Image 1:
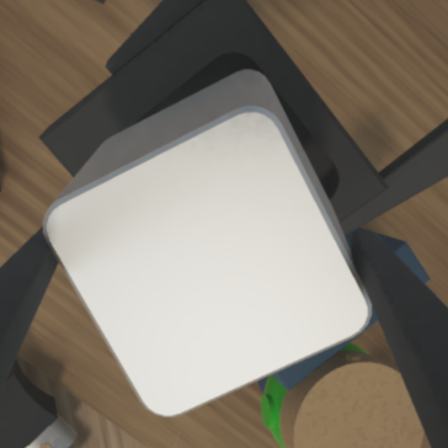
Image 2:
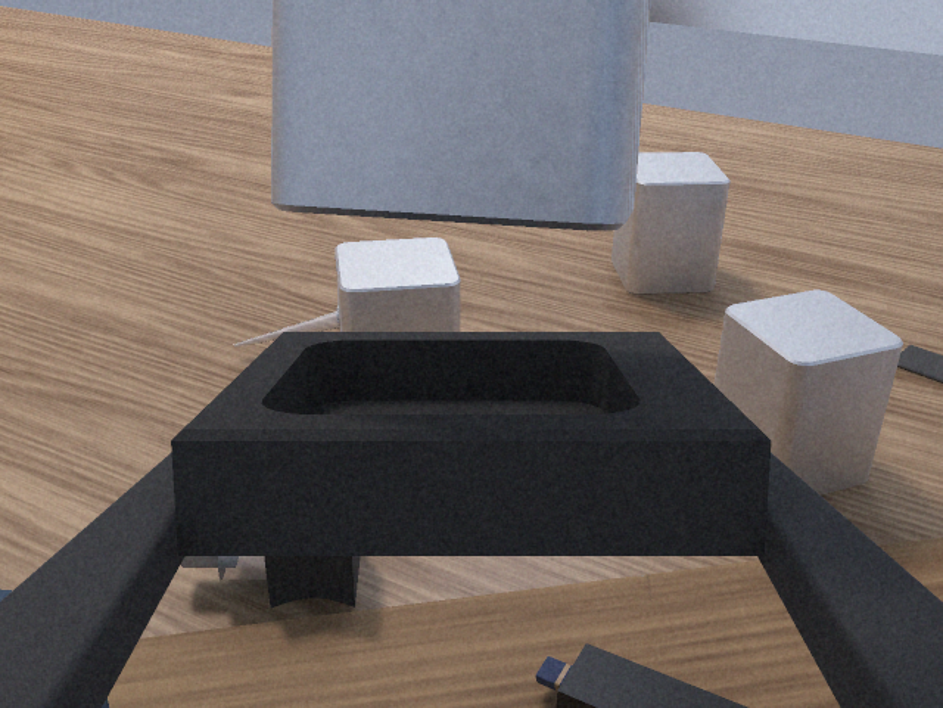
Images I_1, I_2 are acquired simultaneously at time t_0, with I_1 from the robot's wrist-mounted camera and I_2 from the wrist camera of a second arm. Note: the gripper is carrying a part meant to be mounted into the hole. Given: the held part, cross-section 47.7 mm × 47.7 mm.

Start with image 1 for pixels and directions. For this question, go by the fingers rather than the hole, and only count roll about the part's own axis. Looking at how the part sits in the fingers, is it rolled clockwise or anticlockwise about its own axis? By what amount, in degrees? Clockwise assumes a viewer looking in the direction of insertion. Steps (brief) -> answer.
Across its leading end, its midline runs from [137, 227] to [298, 147]
Square in the fingers, that would run from [126, 185] to [307, 190]
So it's rolled about 28° anticlockwise
Final answer: 28° anticlockwise

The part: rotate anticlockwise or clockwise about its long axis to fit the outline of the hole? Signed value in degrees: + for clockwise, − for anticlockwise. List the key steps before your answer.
Across its leading end, its midline runs from [137, 227] to [298, 147]
Matched to the hole, that would run from [146, 240] to [289, 133]
So it's rolled about 11° clockwise
Final answer: -11

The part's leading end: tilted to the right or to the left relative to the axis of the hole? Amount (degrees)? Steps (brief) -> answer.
Leading end at [216, 187]
50 mm back along its center line: [209, 251]
If it were straight, that would be at [216, 260]
The difference has a component of 7.0 px to the left
At about 5.14 px/mm, that's 7.0 / 5.14 = 1.4 mm
Its rear end leans asin(1.4 / 50) = 2° that way, so its leading end points to the right
Final answer: 2° right

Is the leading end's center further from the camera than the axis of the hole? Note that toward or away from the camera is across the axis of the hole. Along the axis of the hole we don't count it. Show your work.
Image 1: leading end at [216, 187], hole at [222, 169]
Image 2: leading end at [469, 211], hole at [453, 371]
Let g be the gap along the axis, d the offset away from image 1's camera, and s the offset to the right in image 1
s ≈ -1.5 mm
In image 1 it looks 4.5 mm out along the axis: 0.26 g + 0.96 d + 0.01 s = 4.5
In image 2 it looks 23.8 mm out along the axis: 0.98 g + 0.14 d - 0.17 s = 23.8
Solving: g = 24.3 mm, d = -1.9 mm
Final answer: No
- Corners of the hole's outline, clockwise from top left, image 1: [92, 155], [238, 40], [350, 184], [207, 289]
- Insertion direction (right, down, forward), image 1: [0.02, -0.27, 0.96]
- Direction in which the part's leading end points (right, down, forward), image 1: [0.05, -0.23, 0.97]
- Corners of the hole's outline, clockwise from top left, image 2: [312, 339], [599, 339], [650, 414], [249, 414]
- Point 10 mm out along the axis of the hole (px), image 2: [453, 307]
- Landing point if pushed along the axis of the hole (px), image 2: [469, 371]
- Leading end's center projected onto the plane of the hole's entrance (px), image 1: [216, 163]
